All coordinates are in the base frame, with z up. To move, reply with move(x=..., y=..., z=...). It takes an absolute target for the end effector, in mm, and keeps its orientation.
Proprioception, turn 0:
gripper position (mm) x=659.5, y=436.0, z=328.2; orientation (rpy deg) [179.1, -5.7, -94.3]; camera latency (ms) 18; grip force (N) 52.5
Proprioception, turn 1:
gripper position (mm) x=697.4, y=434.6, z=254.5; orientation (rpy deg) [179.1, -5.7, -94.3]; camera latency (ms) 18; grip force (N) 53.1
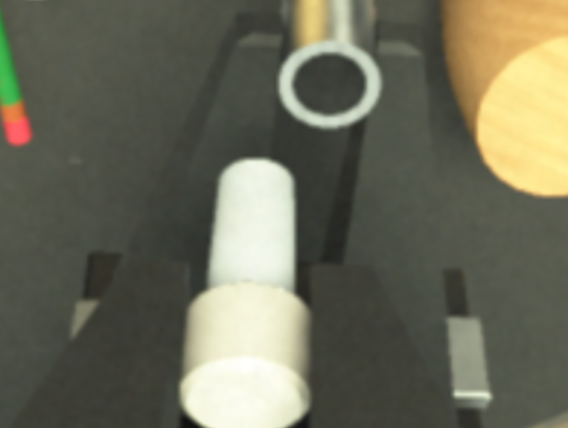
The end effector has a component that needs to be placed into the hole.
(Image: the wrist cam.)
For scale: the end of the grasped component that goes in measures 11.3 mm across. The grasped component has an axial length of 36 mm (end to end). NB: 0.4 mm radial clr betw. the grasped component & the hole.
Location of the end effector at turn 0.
x=659.5, y=436.0, z=328.2
